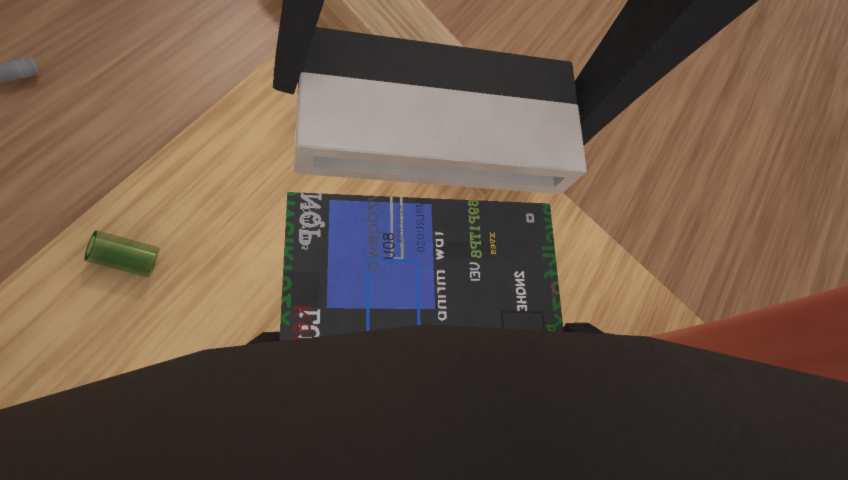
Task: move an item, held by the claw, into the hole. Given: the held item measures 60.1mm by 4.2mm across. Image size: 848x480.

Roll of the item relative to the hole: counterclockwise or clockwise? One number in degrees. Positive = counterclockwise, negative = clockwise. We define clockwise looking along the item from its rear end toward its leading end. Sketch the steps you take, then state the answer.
Across its leading end, its midline runs from (287, 195) to (546, 206)
Matched to the hole, that would run from (287, 191) to (543, 209)
So it's rolled about 4° counterclockwise
Answer: 4

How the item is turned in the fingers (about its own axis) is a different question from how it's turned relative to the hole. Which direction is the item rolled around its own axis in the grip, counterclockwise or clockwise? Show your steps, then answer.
Across its leading end, its midline runs from (287, 195) to (546, 206)
Square in the fingers, that would run from (290, 205) to (553, 197)
So it's rolled about 11° clockwise
Answer: Clockwise

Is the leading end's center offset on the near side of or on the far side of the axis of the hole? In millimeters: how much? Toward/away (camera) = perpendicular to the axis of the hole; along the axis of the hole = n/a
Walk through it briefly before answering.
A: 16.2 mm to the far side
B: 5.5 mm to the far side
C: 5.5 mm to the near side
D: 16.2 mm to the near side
Leading end at (422, 201), hole at (442, 172)
Gap along the axis ≈ 9.6 mm
Pushed straight in, it lands at (421, 163)
Its miss has a component of 10.2 px to the near side
Scale that way ≈ 1.86 px/mm
Offset = 10.2 / 1.86 = 5.5 mm
Answer: C

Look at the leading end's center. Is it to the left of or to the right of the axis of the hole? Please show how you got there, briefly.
Leading end at (422, 201), hole at (442, 172)
Gap along the axis ≈ 9.6 mm
Pushed straight in, it lands at (421, 163)
Its miss has a component of 21.3 px left
Scale that way ≈ 4.2 px/mm
Offset = 21.3 / 4.2 = 5.1 mm
Answer: Left

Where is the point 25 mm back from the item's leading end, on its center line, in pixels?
(425, 308)

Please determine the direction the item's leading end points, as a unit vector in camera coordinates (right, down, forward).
[-0.03, -0.94, 0.33]

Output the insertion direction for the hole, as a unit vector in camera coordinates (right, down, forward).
[-0.03, -0.94, 0.33]
